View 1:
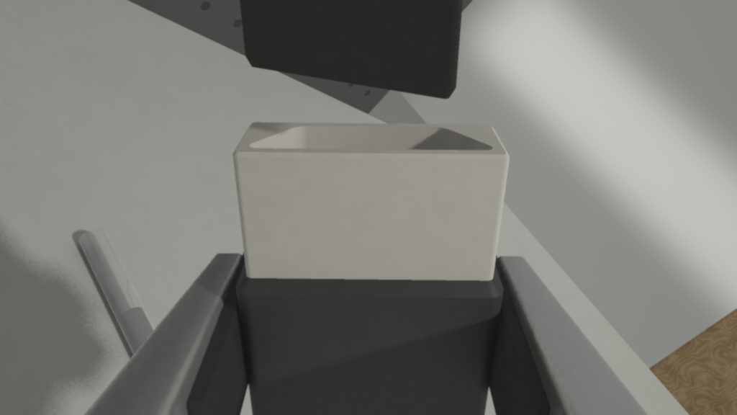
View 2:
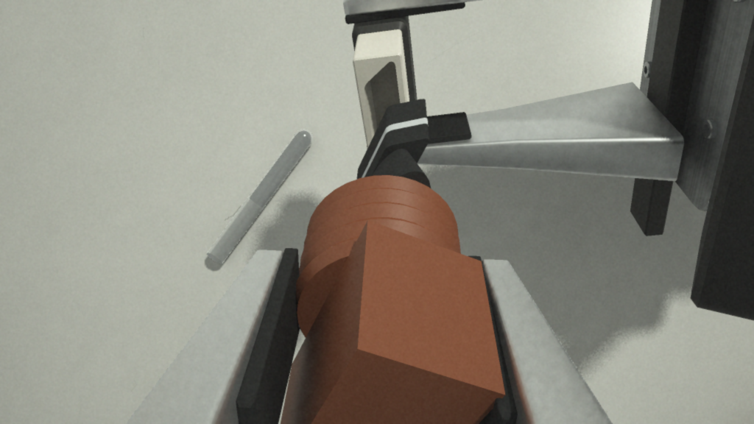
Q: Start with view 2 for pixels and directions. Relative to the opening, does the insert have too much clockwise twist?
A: Yes.

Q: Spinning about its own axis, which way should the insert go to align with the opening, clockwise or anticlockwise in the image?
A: It should go anticlockwise.

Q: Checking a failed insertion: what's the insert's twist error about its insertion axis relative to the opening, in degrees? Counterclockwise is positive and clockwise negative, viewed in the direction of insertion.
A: -31.2°

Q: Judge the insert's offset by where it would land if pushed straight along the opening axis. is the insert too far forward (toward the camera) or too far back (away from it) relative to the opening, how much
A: too far back, 1.9 mm

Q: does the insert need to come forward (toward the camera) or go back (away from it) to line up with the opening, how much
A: forward, 1.9 mm

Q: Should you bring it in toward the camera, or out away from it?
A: In toward the camera
